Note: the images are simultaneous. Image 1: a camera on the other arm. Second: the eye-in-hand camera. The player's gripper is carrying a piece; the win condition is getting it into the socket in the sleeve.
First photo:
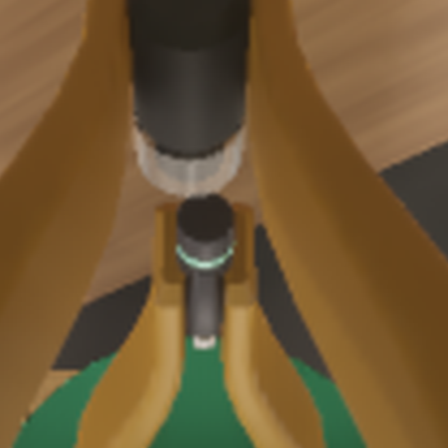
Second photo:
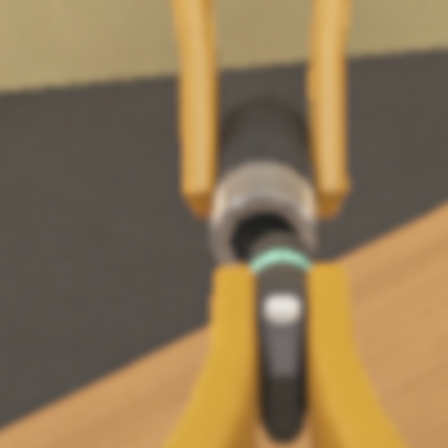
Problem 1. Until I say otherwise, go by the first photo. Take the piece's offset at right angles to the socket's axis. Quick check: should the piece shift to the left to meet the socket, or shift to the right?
It should shift to the left.

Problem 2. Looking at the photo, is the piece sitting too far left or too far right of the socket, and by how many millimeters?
Too far right, 1.9 mm

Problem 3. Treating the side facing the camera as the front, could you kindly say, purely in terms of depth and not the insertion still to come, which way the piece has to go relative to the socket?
Toward the back

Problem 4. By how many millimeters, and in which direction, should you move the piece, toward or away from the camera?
2.9 mm away from the camera

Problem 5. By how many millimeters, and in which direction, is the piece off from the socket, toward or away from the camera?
2.9 mm toward the camera
